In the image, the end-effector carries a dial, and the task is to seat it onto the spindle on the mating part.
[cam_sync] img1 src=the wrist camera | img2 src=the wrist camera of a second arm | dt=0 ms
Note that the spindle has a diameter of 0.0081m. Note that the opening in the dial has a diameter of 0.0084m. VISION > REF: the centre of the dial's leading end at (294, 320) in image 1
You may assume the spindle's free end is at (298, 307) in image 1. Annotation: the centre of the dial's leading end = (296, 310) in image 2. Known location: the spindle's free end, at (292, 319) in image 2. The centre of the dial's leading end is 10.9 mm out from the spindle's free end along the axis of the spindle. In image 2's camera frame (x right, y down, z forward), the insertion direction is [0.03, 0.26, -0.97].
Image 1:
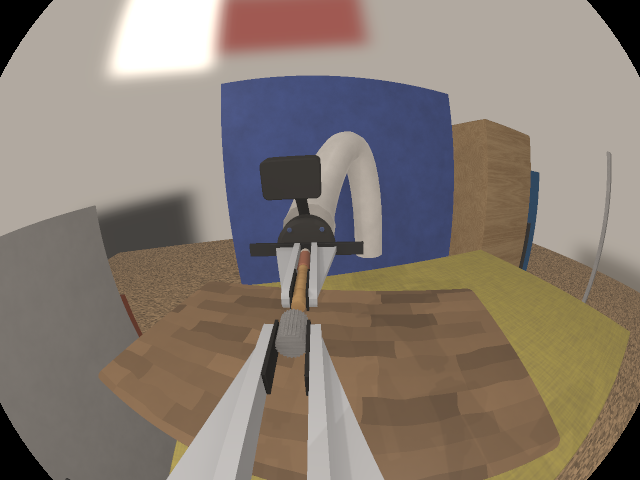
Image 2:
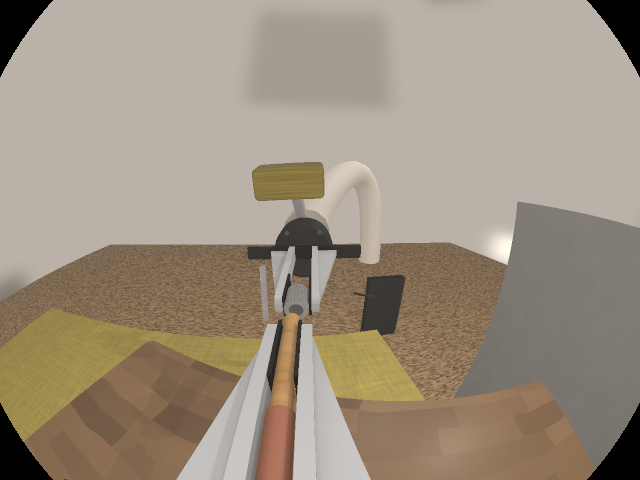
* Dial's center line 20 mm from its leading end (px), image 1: (291, 345)
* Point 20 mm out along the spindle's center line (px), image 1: (295, 328)
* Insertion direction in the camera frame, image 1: [-0.02, -0.25, 0.97]
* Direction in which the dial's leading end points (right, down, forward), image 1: [-0.02, -0.25, 0.97]
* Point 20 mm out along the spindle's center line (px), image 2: (294, 300)
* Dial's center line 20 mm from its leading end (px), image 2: (298, 293)
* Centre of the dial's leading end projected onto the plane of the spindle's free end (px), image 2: (294, 321)
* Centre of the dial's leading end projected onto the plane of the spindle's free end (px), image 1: (296, 309)
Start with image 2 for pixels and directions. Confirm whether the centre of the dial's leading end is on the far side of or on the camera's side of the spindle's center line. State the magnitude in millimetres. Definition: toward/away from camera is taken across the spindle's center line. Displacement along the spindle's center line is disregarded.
Far side, 1.2 mm
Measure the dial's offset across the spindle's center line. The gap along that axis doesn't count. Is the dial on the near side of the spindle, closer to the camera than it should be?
No
